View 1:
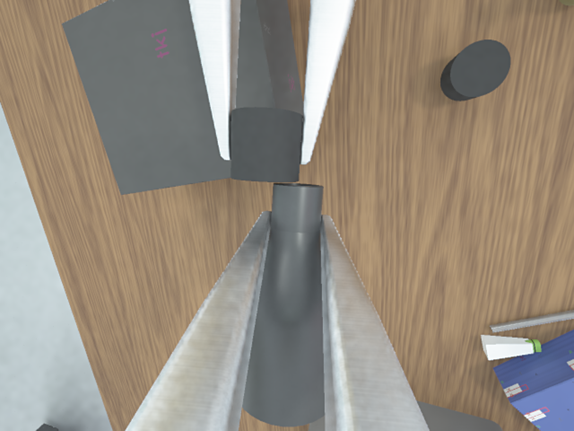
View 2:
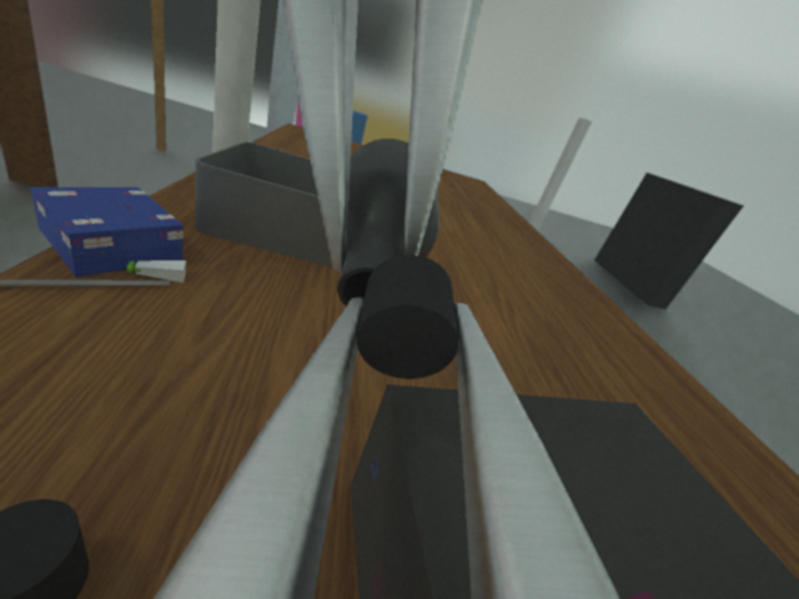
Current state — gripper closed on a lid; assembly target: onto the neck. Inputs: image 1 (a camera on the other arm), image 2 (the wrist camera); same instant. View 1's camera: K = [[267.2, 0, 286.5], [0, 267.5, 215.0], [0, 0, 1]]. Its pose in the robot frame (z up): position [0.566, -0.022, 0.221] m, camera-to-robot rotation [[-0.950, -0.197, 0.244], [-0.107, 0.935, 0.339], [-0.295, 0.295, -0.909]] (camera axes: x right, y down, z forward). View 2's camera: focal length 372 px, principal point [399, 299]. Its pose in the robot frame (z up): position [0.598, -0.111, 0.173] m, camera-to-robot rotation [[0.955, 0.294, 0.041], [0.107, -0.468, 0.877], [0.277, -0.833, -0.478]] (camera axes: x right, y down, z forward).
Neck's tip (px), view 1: [298, 184]
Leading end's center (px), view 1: [265, 179]
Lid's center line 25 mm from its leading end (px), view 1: [267, 118]
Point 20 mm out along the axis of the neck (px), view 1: [301, 137]
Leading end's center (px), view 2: [409, 290]
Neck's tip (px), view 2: [368, 293]
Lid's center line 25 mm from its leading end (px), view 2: [407, 341]
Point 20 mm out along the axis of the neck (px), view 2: [360, 332]
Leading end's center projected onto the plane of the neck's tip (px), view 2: [409, 288]
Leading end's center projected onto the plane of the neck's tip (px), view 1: [264, 182]

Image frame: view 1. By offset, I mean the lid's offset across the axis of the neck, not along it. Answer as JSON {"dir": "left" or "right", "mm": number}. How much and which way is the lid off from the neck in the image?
{"dir": "left", "mm": 15}

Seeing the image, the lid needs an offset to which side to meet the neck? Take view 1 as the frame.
The right

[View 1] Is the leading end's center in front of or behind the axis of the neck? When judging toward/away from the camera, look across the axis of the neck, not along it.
In front

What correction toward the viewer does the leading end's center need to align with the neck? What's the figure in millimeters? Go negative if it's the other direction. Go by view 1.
-2

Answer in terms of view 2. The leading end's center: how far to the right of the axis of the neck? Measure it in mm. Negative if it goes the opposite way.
14

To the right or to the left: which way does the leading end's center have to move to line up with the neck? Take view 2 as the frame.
Left

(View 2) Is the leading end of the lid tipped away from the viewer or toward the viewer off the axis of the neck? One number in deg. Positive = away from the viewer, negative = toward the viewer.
1
